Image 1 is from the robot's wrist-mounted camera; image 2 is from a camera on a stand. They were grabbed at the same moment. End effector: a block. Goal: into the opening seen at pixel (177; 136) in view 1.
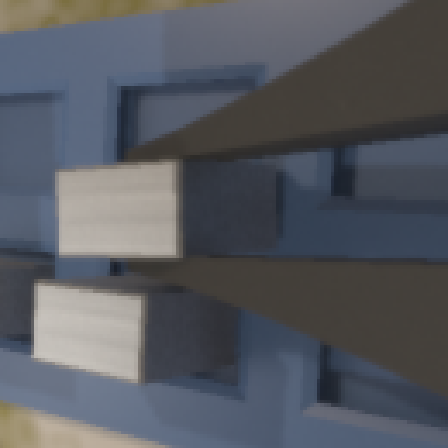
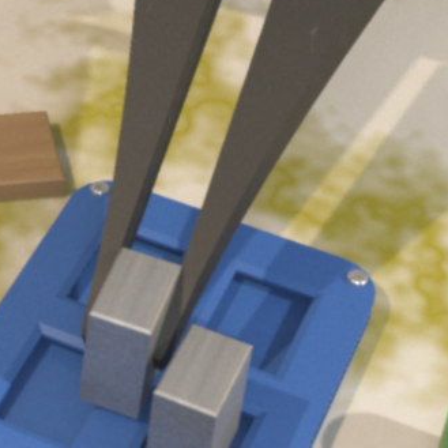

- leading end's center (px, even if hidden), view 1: (215,208)
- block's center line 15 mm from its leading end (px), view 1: (165,210)
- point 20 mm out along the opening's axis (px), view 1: (108,127)
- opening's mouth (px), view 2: (56,386)
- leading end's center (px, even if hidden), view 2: (123,376)
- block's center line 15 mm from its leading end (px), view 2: (129,331)
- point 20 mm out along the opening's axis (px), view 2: (61,325)
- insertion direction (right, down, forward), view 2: [0.02, 0.76, 0.65]
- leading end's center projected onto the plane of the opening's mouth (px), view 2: (122,379)
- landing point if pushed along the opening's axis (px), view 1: (219,209)

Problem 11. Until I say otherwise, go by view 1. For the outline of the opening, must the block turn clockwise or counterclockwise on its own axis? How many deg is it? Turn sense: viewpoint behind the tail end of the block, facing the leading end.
4° clockwise

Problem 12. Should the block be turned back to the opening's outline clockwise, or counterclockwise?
clockwise

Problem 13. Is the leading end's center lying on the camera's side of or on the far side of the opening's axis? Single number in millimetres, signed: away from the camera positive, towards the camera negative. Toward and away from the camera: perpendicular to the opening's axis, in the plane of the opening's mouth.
-9.4

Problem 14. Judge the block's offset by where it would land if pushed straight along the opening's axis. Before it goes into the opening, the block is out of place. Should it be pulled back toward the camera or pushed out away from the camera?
Pushed out

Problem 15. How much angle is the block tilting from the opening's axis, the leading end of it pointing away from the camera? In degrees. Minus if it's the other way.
0

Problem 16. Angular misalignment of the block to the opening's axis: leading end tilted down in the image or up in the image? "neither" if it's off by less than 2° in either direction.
neither

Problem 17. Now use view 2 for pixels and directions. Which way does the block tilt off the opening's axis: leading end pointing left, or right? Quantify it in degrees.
1° left

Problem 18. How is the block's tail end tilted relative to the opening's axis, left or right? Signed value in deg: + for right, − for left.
+1

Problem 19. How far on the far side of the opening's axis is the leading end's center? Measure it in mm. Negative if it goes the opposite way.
+4.1

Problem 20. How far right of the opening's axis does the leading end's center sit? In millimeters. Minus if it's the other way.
+14.4
